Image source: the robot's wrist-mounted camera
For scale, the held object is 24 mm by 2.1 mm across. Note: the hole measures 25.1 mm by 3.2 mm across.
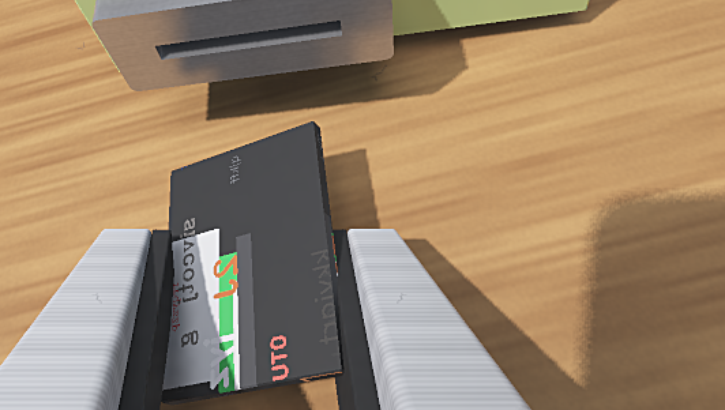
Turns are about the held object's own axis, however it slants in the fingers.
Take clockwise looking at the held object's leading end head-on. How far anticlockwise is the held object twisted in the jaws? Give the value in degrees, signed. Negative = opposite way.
-31.5
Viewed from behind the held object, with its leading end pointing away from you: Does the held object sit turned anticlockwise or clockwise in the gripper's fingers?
anticlockwise
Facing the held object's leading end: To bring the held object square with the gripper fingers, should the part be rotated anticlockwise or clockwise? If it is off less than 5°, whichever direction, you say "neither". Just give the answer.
anticlockwise
